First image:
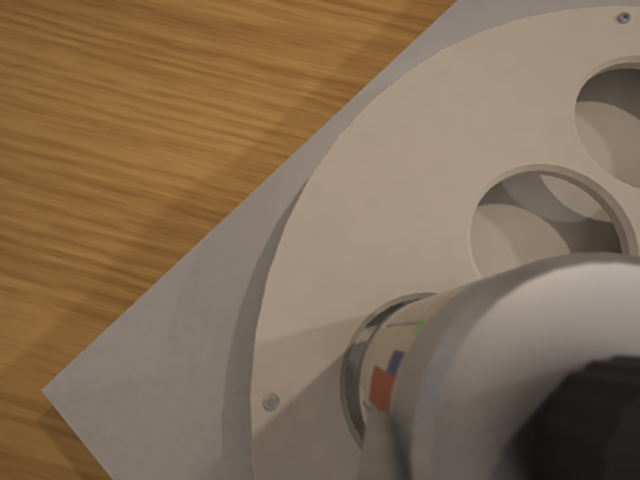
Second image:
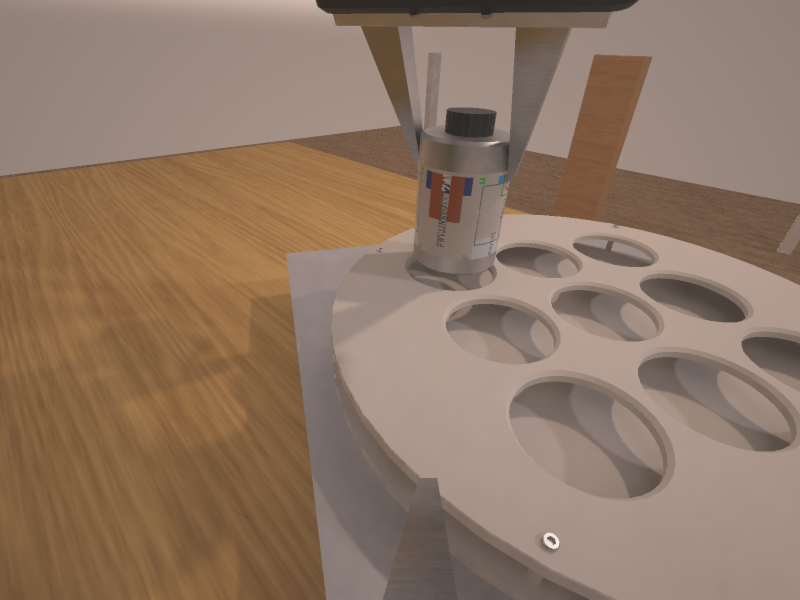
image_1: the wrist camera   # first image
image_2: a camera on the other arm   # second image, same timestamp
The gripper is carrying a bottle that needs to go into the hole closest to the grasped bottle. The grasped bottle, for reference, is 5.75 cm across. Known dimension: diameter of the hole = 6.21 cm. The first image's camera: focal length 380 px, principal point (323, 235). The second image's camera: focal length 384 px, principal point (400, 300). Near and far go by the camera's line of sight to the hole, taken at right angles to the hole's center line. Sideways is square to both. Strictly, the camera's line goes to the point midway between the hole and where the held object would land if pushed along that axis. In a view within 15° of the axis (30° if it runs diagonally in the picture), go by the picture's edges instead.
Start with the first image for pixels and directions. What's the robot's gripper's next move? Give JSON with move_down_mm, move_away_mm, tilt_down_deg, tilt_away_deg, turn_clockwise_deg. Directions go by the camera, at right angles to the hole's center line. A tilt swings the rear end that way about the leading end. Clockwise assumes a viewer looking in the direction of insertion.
{"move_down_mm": 1.4, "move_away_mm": -0.2, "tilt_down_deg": 0, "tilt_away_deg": 0, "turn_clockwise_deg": 0}

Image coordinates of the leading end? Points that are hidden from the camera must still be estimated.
(442, 386)

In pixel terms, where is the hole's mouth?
(433, 386)

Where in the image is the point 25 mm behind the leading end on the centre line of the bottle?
(470, 398)

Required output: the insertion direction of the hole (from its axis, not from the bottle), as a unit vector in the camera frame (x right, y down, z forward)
[0.00, 0.25, 0.97]

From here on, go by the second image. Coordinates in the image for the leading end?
(453, 256)

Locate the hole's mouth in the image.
(450, 267)

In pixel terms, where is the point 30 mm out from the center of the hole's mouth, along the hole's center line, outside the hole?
(455, 228)

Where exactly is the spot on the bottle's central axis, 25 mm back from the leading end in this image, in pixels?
(457, 223)

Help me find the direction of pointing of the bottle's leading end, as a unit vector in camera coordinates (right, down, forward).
[-0.04, 0.84, 0.55]

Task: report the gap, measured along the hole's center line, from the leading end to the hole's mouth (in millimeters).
8

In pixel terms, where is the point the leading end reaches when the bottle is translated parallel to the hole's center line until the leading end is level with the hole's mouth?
(452, 266)

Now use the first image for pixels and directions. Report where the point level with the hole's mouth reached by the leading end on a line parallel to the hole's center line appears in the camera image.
(435, 383)

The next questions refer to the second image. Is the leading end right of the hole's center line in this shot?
Yes

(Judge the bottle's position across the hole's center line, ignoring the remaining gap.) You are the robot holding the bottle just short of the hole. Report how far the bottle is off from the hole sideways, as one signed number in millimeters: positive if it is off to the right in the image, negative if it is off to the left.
+1 mm
